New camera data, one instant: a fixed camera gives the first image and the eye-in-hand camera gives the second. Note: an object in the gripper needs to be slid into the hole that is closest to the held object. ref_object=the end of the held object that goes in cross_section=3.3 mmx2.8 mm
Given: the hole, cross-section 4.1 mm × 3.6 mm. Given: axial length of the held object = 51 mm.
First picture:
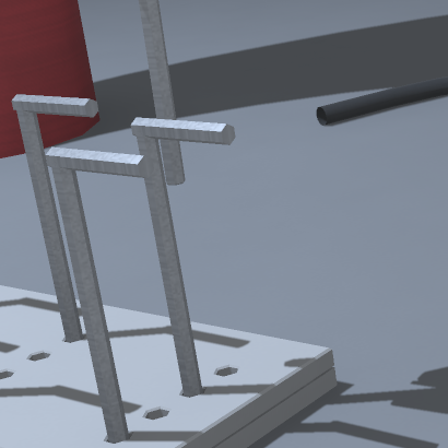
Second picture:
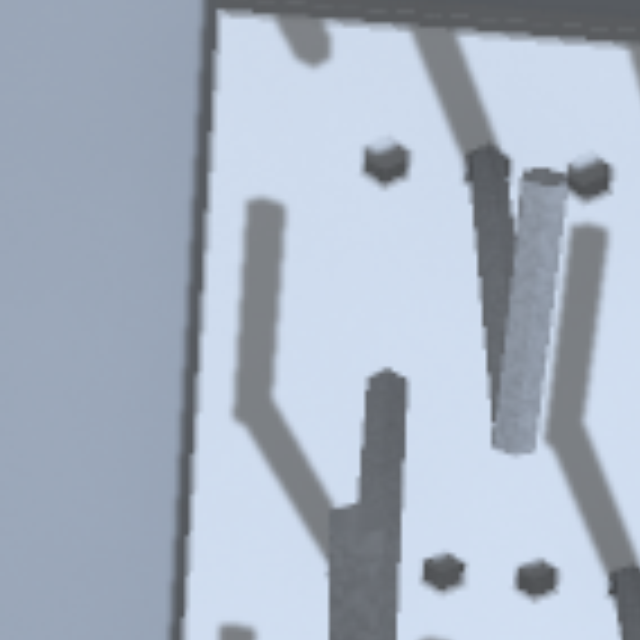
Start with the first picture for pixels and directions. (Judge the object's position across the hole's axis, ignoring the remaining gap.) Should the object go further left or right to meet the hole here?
right

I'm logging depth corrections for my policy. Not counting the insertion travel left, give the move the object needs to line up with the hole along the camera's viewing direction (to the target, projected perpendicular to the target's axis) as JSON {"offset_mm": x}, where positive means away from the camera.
{"offset_mm": -2.6}

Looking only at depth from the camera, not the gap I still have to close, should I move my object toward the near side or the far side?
Toward the near side.
